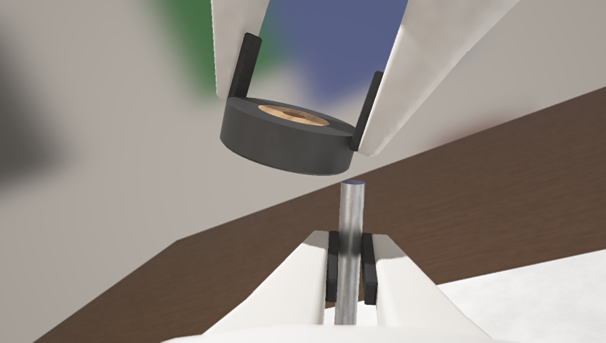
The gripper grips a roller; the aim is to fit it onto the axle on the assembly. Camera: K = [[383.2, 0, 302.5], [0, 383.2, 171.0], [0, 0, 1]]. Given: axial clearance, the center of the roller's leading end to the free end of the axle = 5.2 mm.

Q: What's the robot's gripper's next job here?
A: Tilt the roller's back end 12 degrees to the left and 7 degrees further from the camera, pivoting on its leading end. Move the roller 17.9 mm to the right and 13.5 mm nearer to the camera. Then push it straight on.
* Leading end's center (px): (285, 151)
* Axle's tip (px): (353, 182)
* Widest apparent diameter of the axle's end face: 24 px
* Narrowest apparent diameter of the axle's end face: 4 px
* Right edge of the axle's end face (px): (364, 182)
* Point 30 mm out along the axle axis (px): (360, 54)
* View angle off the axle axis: 79 degrees
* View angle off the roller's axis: 75 degrees
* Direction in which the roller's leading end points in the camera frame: [-0.24, 0.93, 0.29]
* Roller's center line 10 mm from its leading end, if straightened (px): (286, 115)
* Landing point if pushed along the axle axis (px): (284, 170)
